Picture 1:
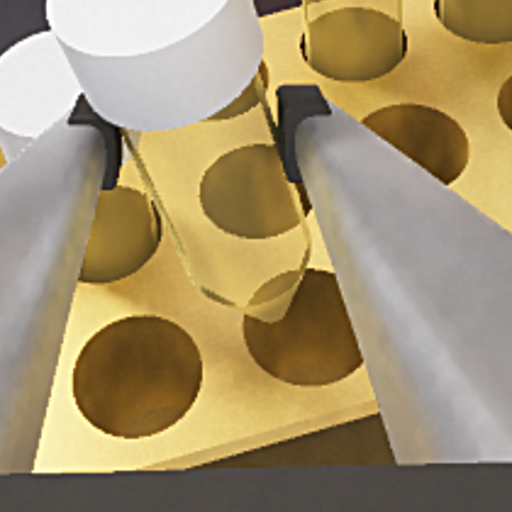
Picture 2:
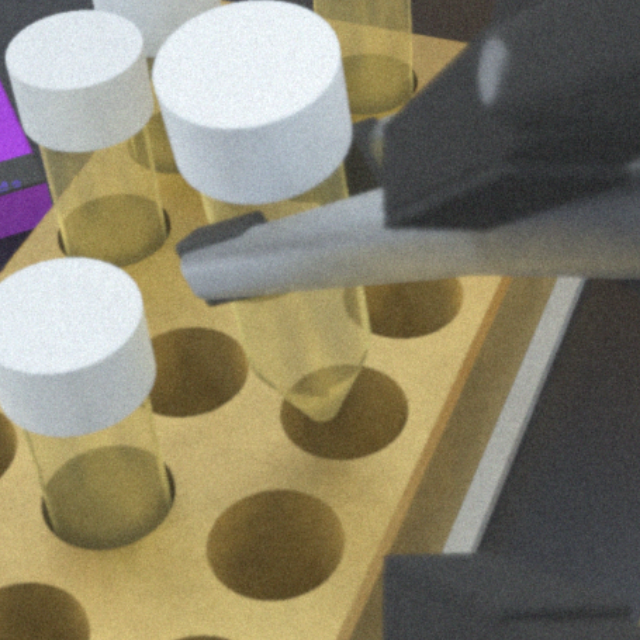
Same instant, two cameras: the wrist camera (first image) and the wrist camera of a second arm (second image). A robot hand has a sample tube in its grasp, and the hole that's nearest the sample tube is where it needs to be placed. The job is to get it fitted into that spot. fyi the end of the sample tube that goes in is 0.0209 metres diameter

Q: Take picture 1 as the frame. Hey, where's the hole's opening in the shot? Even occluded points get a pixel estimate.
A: (308, 324)

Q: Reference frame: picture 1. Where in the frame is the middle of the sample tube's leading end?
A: (271, 309)

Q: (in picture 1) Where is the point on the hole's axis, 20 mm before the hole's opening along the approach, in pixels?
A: (301, 260)

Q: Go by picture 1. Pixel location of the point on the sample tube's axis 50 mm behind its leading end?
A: (199, 128)

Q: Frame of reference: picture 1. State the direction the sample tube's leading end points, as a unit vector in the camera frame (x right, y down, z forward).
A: [0.28, 0.69, 0.66]

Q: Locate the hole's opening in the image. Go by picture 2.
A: (344, 410)

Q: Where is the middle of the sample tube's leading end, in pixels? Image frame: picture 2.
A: (323, 409)

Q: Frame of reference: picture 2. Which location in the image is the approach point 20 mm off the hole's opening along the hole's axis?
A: (337, 332)

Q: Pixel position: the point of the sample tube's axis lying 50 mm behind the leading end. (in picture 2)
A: (279, 212)

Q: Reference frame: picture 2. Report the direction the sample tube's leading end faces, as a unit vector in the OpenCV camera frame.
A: [0.11, 0.59, 0.80]

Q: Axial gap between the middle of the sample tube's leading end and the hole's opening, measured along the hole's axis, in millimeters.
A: 6.2 mm

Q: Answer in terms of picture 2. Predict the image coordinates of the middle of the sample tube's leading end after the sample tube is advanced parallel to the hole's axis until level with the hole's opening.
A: (325, 432)

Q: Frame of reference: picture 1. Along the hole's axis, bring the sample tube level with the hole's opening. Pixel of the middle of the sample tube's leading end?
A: (274, 327)

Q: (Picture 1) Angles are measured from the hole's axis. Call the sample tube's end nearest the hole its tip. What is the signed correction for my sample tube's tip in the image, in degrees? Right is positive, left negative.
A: -7°

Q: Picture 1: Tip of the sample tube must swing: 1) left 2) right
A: 1

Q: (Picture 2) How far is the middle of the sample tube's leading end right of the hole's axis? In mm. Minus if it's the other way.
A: -3.7
